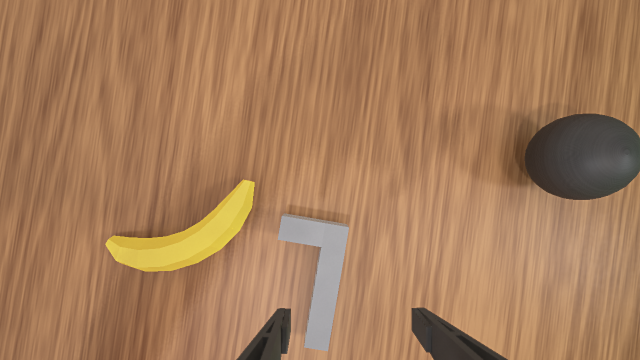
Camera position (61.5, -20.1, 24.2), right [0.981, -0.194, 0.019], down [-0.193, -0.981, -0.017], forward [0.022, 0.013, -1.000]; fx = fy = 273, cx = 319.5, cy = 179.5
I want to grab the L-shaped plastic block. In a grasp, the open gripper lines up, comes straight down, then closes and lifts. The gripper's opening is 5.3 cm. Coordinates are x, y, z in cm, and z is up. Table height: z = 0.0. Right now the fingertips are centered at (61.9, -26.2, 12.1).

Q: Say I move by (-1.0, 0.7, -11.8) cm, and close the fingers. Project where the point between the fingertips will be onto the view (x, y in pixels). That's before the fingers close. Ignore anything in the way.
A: (320, 246)

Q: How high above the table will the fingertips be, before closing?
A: 0.3 cm

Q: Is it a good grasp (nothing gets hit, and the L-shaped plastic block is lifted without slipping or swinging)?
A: Yes
